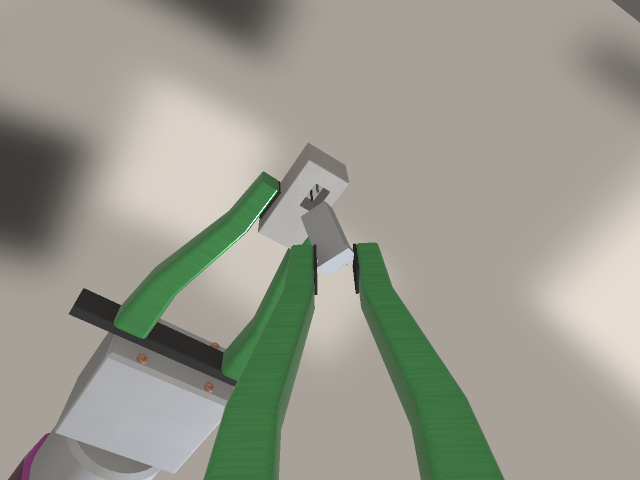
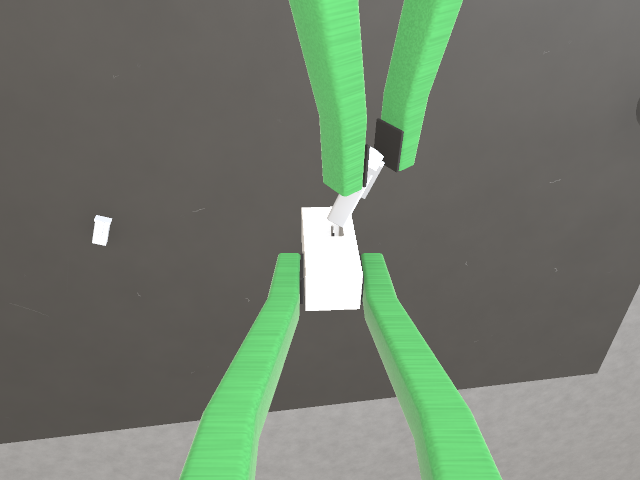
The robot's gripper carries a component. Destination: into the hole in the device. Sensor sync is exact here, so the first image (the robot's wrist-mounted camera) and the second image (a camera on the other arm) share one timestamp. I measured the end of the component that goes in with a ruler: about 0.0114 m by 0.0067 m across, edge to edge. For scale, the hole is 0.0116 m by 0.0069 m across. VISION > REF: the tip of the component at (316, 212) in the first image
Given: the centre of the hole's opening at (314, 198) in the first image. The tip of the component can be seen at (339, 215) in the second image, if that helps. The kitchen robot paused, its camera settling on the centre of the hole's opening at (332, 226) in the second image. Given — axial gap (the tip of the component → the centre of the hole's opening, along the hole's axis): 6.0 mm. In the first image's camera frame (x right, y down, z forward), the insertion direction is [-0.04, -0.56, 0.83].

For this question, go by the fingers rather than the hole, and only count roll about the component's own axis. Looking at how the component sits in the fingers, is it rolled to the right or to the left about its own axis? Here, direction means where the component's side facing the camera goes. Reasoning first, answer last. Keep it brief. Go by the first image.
Across its tip, its midline runs from (304, 220) to (329, 204)
Square in the fingers, that would run from (302, 216) to (330, 209)
So it's rolled about 30° to the left
Answer: left
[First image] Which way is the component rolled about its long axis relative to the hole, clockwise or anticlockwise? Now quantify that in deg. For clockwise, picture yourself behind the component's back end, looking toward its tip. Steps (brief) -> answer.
Across its tip, its midline runs from (304, 220) to (329, 204)
Matched to the hole, that would run from (308, 222) to (325, 202)
So it's rolled about 23° clockwise
Answer: clockwise, 23°
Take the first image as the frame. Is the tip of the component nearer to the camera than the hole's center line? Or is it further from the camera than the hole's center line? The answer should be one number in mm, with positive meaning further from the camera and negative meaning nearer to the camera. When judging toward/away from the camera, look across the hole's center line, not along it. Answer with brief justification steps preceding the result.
The first image: tip at (316, 212), hole at (314, 198)
The second image: tip at (339, 215), hole at (332, 226)
Let g be the gap along the axis, d the offset away from the first image's camera, and s the offset to the right in the first image
s ≈ 0.4 mm
In the first image it looks 5.4 mm out along the axis: 0.49 g + 0.87 d = 5.4
In the second image it looks 3.7 mm out along the axis: 0.8 g - 0.44 d + 0.41 s = 3.7
Solving: g = 6.0 mm, d = 2.8 mm
Answer: +2.8
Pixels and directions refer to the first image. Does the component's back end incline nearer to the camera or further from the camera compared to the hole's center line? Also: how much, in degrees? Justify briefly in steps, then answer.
Tip at (316, 212)
20 mm back along its center line: (333, 251)
If it were straight, that would be at (318, 242)
The difference has a component of 12.1 px further from the camera
At about 2.35 px/mm, that's 12.1 / 2.35 = 5.1 mm
Its back end leans asin(5.1 / 20) = 15° that way, so its tip points nearer to the camera
Answer: further, 15°
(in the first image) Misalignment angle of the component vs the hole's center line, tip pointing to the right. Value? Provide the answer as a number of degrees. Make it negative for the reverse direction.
-14
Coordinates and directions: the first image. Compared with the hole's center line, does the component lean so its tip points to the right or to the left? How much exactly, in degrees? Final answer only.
left, 14°
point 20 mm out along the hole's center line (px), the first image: (316, 226)
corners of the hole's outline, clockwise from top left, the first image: (315, 183), (330, 191), (314, 213), (299, 205)
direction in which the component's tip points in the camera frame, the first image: [-0.29, -0.72, 0.63]
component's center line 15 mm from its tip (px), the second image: (357, 182)
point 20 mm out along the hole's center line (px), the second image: (334, 178)
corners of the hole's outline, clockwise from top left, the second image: (322, 217), (340, 216), (344, 236), (324, 236)
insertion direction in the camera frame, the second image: [-0.01, 0.78, 0.63]
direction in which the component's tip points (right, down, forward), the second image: [-0.36, 0.70, 0.61]
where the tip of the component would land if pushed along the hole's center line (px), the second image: (338, 229)
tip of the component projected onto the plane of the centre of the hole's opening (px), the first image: (316, 204)
